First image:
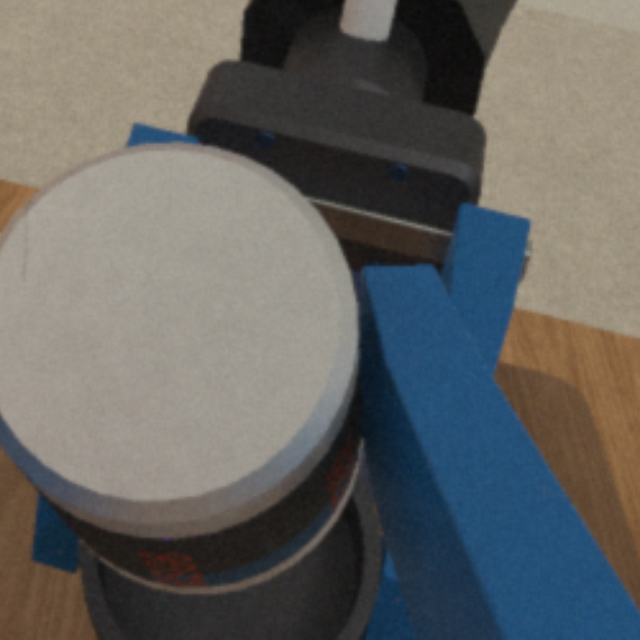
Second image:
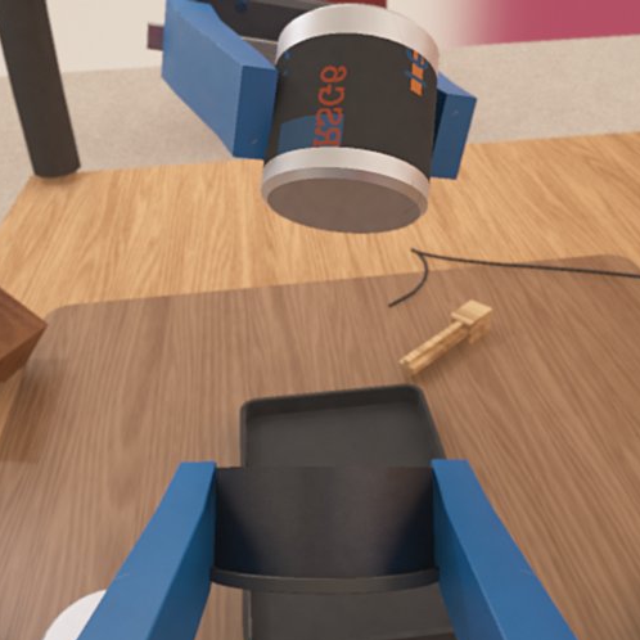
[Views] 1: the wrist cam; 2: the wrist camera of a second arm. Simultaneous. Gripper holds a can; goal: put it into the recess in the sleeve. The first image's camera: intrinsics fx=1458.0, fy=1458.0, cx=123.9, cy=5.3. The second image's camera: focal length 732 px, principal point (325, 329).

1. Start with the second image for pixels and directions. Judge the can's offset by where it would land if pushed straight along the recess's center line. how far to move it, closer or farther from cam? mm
farther, 4 mm
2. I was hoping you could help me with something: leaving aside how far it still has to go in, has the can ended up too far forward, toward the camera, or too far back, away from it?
forward
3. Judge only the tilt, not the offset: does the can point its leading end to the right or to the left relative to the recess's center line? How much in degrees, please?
Left, 5 degrees
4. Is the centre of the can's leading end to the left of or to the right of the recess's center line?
Right
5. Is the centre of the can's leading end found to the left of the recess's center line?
No
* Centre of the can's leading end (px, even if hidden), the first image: (200, 426)
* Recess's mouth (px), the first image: (228, 543)
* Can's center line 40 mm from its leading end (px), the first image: (165, 335)
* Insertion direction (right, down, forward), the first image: [0.06, 0.49, 0.87]
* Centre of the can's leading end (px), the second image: (343, 208)
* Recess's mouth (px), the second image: (324, 467)
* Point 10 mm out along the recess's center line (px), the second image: (324, 428)
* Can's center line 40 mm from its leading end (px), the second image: (356, 74)
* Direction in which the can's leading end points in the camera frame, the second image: [-0.10, 0.98, -0.19]
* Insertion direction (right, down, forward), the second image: [0.00, 0.98, -0.20]
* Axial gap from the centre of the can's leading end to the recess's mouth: 7.0 cm
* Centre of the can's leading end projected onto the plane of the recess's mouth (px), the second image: (344, 467)
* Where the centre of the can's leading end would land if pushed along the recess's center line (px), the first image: (207, 515)
